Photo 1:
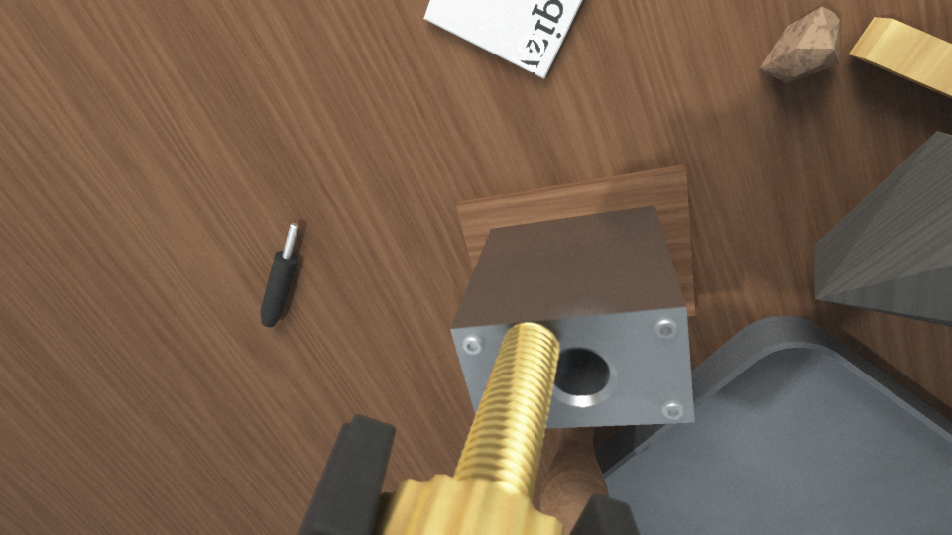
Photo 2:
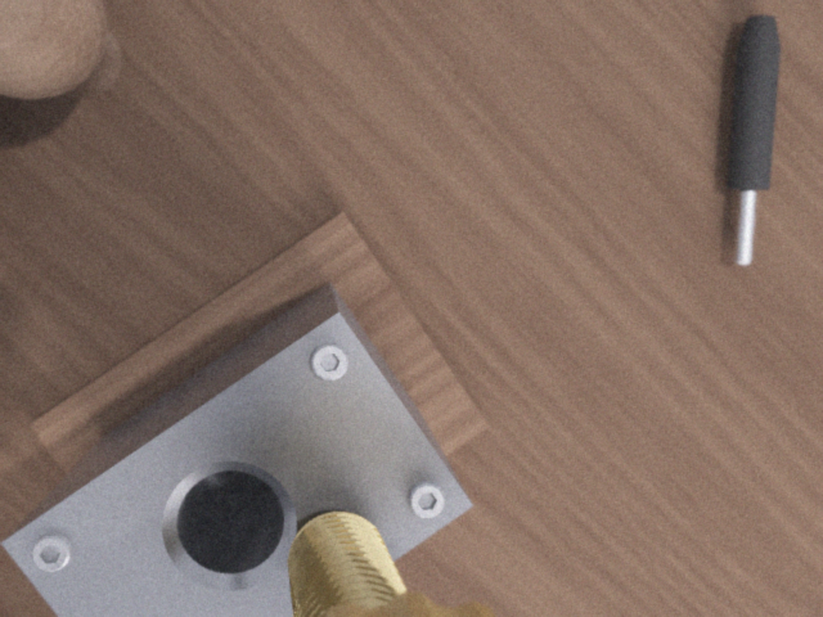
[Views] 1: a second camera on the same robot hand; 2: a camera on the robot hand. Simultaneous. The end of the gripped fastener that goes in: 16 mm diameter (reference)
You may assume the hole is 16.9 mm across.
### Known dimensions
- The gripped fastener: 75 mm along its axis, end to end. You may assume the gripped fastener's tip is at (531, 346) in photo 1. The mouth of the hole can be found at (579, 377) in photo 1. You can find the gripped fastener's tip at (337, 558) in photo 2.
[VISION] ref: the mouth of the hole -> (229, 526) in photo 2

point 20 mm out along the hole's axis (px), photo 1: (578, 429)
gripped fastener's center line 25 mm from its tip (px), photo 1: (514, 407)
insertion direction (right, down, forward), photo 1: [0.18, -0.46, 0.87]
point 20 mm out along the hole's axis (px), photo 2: (217, 573)
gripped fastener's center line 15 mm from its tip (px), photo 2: (346, 594)
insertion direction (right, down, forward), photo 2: [-0.11, -0.09, 0.99]
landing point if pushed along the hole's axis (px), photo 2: (336, 553)
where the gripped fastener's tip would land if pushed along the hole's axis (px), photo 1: (531, 341)
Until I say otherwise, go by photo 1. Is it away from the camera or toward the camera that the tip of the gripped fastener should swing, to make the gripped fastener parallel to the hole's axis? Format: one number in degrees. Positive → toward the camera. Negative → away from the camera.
1
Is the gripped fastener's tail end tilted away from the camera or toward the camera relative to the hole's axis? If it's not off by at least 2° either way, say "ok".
ok
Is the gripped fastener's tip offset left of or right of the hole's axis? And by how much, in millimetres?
14 mm left
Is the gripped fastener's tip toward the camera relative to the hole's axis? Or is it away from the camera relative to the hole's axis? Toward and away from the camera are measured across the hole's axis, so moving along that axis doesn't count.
toward
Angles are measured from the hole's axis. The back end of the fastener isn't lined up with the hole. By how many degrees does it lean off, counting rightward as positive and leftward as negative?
-4°
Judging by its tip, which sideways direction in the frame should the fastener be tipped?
Left
